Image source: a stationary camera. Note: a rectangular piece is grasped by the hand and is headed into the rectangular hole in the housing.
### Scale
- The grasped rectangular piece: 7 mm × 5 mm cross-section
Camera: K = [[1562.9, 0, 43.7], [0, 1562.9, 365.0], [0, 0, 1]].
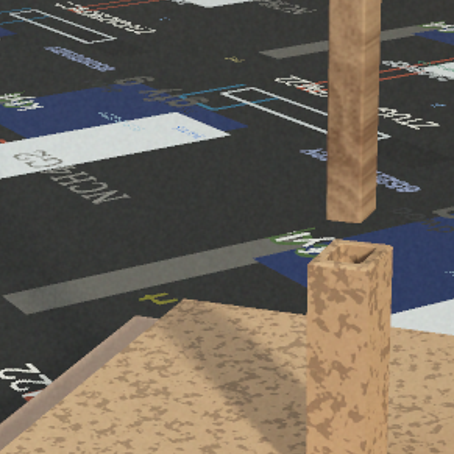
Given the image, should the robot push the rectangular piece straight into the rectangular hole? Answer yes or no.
Yes. It's lined up and straight, so push it straight in.
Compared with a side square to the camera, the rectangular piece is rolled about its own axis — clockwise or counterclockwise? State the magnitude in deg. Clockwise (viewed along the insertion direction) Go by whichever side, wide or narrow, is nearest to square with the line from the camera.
clockwise, 18°
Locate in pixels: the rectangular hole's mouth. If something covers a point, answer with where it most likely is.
(350, 253)
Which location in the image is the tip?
(351, 213)
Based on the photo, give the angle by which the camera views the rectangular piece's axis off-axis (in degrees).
72°
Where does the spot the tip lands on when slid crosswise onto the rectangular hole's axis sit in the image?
(351, 214)
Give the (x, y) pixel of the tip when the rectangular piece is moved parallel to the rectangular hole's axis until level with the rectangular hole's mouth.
(350, 253)
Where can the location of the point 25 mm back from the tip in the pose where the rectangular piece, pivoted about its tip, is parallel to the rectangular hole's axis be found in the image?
(354, 33)
